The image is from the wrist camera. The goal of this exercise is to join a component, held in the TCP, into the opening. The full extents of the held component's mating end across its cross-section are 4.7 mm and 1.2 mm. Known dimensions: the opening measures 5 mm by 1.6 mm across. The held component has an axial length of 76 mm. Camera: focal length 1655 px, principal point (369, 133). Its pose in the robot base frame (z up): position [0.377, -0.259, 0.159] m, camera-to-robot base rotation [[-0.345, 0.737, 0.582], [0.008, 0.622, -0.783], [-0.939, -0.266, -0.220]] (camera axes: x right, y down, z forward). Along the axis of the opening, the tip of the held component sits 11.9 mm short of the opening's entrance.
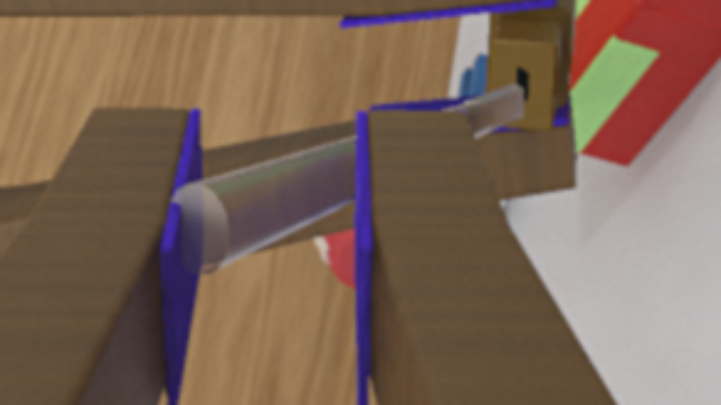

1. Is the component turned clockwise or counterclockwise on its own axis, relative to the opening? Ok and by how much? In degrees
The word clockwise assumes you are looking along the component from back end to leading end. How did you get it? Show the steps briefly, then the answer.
Across its leading end, its midline runs from (518, 84) to (519, 119)
Matched to the opening, that would run from (520, 84) to (517, 119)
So it's rolled about 6° counterclockwise
So: 6° counterclockwise
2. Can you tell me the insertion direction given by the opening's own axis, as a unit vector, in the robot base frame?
[0.26, -0.93, -0.26]
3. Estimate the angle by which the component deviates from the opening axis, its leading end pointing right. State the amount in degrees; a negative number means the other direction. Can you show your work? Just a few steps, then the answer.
Leading end at (519, 102)
50 mm back along its center line: (336, 174)
If it were straight, that would be at (486, 256)
The difference has a component of 164.0 px left
At about 10.28 px/mm, that's 164.0 / 10.28 = 16.0 mm
Its back end leans asin(16.0 / 50) = 19° that way, so its leading end points right
So: +19
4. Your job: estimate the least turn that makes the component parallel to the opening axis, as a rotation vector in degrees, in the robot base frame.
[-18, -5, -1]
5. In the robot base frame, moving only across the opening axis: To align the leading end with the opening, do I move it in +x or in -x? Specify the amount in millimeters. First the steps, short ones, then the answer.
Move right ≈ 0.0 mm, along [-0.23, 0.20, -0.95]
Move away from the camera ≈ 1.6 mm, along [0.94, 0.31, -0.16]
x: 0.0 × -0.23 + 1.6 × 0.94 = 1.5 mm
So: 1.5 mm +x
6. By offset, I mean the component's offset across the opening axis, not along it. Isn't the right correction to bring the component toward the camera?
No
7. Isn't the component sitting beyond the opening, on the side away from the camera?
No
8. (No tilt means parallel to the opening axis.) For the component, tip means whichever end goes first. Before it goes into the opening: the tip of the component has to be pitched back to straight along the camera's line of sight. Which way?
Toward the lens
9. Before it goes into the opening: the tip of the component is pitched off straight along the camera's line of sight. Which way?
Away from the lens
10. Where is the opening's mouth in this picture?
(522, 86)
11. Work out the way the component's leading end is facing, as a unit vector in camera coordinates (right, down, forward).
[0.44, -0.16, 0.89]
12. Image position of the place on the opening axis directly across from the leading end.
(516, 113)
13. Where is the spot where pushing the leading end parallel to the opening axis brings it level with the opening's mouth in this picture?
(525, 75)
